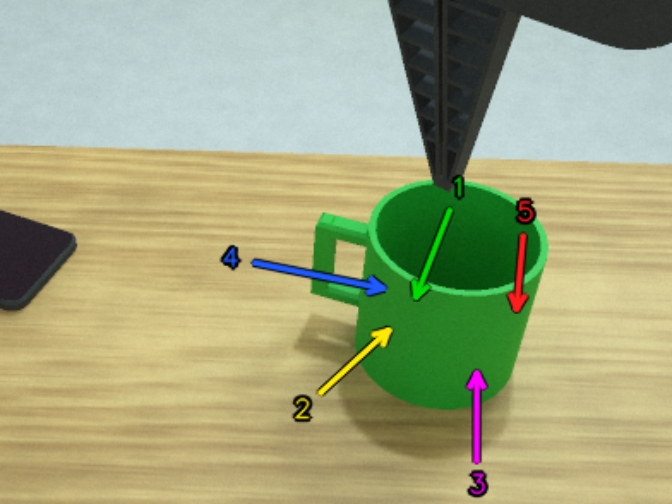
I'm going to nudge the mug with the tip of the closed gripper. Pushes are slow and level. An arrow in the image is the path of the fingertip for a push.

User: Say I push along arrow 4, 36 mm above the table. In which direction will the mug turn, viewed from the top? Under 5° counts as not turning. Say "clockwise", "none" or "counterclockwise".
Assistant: none
